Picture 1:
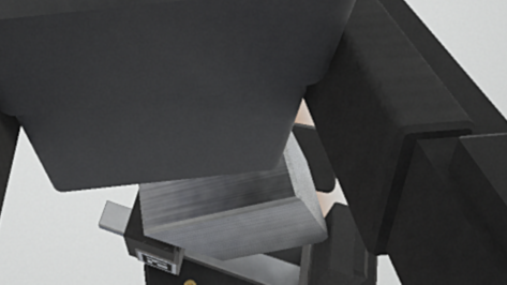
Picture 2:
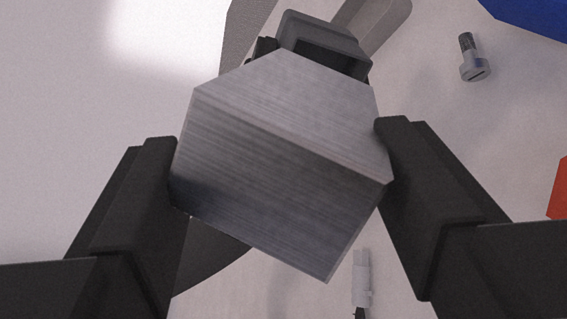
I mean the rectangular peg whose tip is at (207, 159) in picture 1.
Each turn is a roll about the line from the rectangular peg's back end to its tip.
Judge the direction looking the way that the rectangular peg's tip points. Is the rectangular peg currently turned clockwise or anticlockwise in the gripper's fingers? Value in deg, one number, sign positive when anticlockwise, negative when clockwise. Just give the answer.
-26
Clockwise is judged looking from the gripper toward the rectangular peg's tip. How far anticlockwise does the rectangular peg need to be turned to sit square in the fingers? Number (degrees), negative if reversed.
26
